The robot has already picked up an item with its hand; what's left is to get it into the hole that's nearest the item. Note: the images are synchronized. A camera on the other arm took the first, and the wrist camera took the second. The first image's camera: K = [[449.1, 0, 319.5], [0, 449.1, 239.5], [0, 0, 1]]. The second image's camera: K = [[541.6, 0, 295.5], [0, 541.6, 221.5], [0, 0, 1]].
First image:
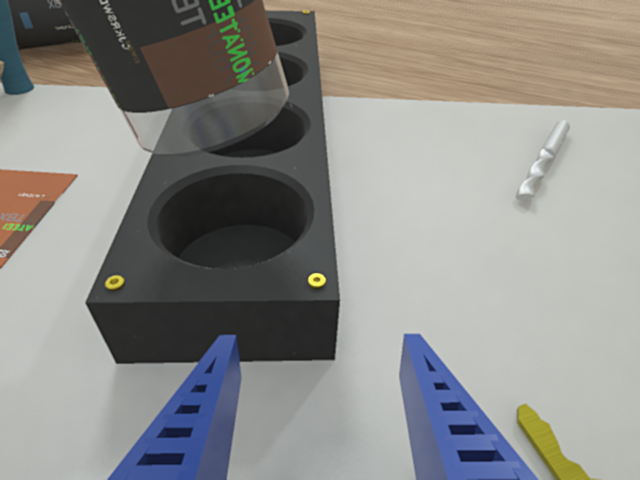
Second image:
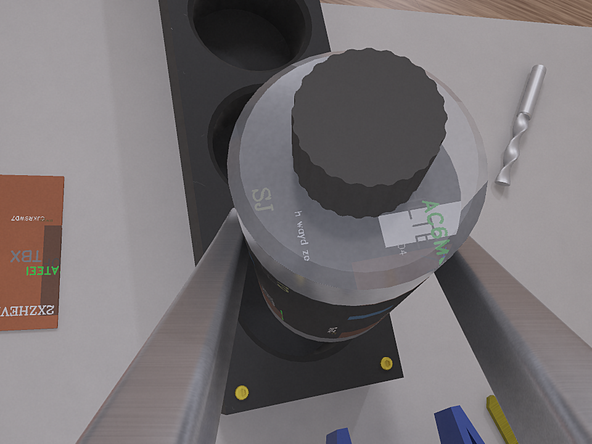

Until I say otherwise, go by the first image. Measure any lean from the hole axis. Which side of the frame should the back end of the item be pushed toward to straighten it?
Right
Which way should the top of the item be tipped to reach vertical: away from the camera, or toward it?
toward
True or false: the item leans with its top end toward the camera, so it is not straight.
False
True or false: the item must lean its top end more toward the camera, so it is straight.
True
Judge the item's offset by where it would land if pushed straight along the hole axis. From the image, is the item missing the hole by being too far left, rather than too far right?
Yes
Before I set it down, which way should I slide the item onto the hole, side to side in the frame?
Right
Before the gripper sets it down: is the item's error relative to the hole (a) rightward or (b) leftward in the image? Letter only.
b
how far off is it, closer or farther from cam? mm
closer, 0.7 mm
